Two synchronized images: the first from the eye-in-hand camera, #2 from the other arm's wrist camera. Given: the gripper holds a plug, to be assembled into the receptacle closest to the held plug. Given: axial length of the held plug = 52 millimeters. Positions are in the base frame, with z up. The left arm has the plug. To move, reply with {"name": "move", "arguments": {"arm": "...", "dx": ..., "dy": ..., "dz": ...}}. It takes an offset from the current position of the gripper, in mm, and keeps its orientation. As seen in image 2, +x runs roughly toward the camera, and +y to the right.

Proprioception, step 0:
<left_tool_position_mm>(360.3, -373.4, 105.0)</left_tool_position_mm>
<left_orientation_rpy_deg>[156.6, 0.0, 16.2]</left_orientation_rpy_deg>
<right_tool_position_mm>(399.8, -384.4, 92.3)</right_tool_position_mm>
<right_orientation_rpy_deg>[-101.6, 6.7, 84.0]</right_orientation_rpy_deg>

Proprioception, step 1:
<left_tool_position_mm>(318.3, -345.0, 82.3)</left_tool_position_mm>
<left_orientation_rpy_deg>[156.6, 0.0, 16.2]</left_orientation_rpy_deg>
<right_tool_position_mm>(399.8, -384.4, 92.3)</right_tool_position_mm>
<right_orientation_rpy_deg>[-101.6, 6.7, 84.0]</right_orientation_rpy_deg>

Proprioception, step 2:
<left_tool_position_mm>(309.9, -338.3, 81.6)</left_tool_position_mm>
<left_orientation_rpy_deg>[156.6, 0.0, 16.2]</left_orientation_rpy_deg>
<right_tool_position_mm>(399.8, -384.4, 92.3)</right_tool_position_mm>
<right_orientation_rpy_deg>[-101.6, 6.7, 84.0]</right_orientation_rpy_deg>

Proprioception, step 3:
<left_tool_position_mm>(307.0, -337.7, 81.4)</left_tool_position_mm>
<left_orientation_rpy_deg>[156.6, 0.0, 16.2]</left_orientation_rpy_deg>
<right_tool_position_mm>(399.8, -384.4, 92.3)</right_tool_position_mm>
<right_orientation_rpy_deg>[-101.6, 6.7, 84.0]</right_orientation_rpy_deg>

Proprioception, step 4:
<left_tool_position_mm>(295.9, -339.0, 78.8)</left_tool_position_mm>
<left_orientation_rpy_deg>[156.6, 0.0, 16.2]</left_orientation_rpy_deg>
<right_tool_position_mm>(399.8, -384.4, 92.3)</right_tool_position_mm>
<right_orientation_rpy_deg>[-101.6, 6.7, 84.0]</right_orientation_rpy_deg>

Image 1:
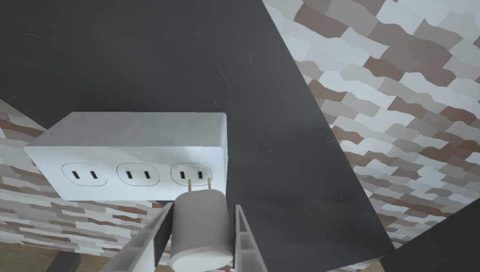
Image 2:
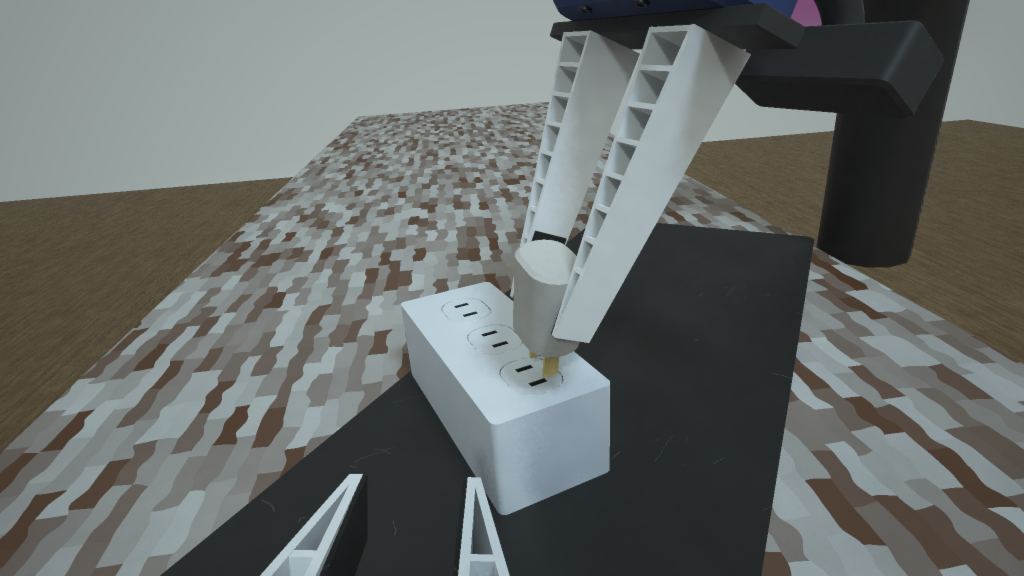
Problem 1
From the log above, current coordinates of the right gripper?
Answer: (399.8, -384.4, 92.3)
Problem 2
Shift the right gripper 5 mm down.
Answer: {"name": "move", "arguments": {"arm": "right", "dx": 0.0, "dy": 0.0, "dz": -5.0}}
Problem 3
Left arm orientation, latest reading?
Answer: [156.6, 0.0, 16.2]
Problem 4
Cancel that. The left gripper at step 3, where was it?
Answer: (307.0, -337.7, 81.4)
